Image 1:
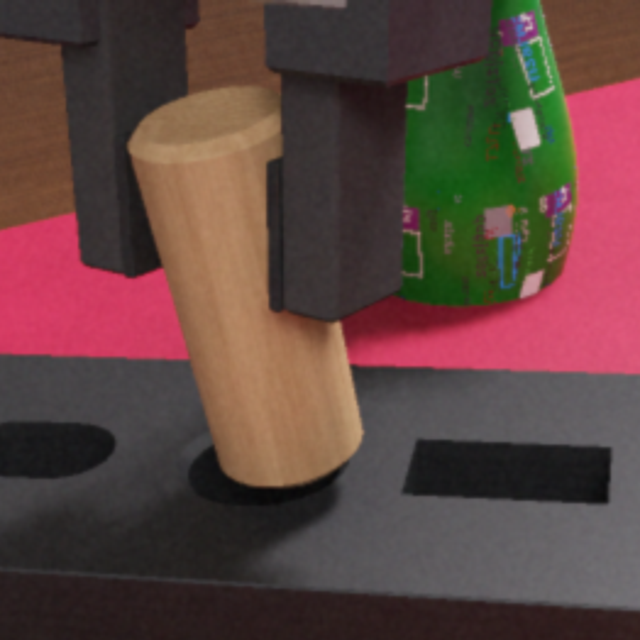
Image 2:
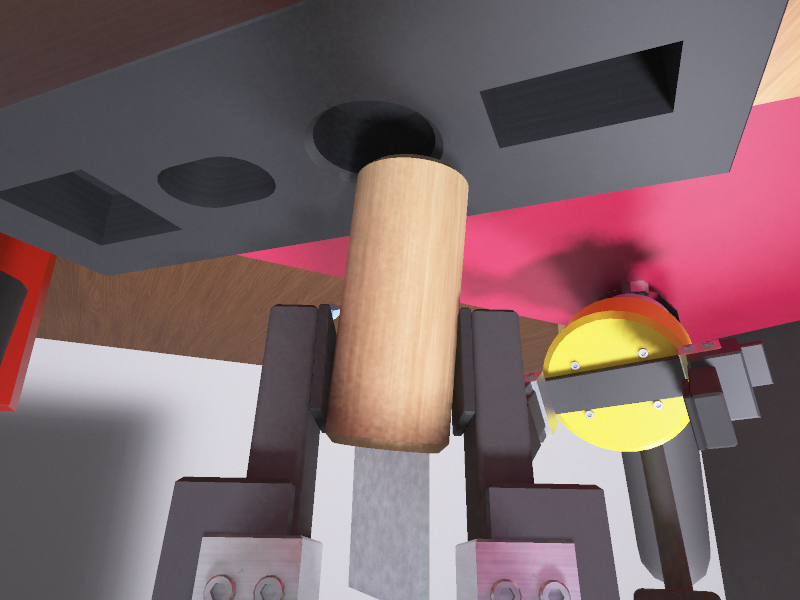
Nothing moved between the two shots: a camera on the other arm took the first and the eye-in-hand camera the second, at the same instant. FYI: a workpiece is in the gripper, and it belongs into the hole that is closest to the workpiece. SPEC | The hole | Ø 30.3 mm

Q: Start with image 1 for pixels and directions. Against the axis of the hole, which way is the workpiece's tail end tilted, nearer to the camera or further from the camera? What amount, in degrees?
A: nearer, 2°
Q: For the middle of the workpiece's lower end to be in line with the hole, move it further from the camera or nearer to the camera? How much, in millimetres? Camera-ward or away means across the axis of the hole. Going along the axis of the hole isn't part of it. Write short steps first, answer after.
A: Image 1: tip at [292, 452], hole at [263, 459]
Image 2: tip at [413, 178], hole at [374, 148]
Let g be the gap along the axis, d the offset away from image 1's camera, and s the offset to the right in image 1
s ≈ 5.7 mm
In image 1 it looks 0.7 mm out along the axis: 0.86 g + 0.5 d - 0.01 s = 0.7
In image 2 it looks 6.5 mm out along the axis: 0.81 g - 0.43 d - 0.39 s = 6.5
Solving: g = 6.0 mm, d = -8.9 mm
So: further, 8.9 mm
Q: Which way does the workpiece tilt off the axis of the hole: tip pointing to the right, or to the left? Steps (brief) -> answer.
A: Tip at [292, 452]
50 mm back along its center line: [230, 202]
If it were straight, that would be at [268, 193]
The difference has a component of 38.3 px to the left
At about 5.99 px/mm, that's 38.3 / 5.99 = 6.4 mm
Its tail end leans asin(6.4 / 50) = 7° that way, so its tip points to the right
So: right
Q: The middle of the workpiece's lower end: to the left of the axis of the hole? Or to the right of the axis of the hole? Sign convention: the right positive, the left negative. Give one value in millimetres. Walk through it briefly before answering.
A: Tip at [292, 452], hole at [263, 459]
Gap along the axis ≈ 6.0 mm
Pushed straight in, it lands at [295, 479]
Its miss has a component of 29.4 px to the right
Scale that way ≈ 5.15 px/mm
Offset = 29.4 / 5.15 = 5.7 mm
So: 5.7
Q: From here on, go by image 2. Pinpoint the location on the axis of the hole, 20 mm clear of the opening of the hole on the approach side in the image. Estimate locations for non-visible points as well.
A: [371, 220]
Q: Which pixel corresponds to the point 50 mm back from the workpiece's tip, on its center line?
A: [392, 379]
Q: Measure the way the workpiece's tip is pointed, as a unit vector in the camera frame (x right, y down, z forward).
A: [0.10, -0.97, 0.23]
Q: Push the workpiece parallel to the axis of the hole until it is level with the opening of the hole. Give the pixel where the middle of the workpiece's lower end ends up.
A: [413, 157]
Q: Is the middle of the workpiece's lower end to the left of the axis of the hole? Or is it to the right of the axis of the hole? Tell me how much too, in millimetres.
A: right, 10.0 mm
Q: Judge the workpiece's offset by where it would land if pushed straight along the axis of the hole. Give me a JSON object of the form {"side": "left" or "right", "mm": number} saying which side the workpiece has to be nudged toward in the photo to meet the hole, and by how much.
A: {"side": "left", "mm": 10.0}
